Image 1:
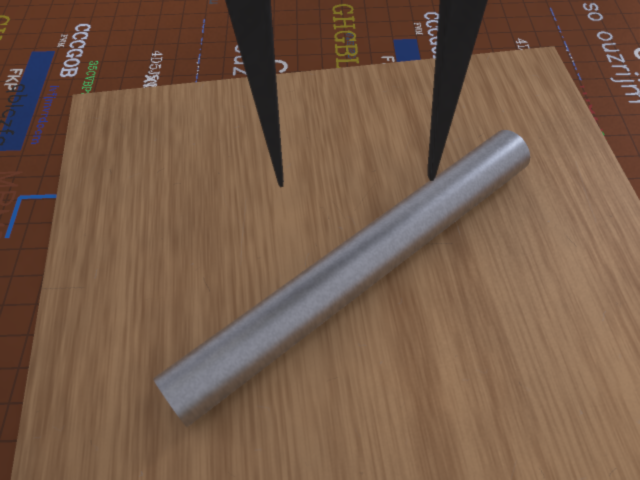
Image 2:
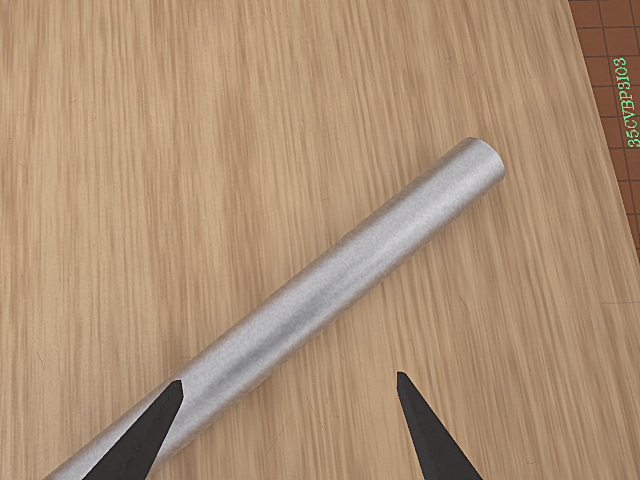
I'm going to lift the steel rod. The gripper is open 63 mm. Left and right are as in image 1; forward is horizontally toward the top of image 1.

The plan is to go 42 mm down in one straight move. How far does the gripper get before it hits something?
About 25 mm
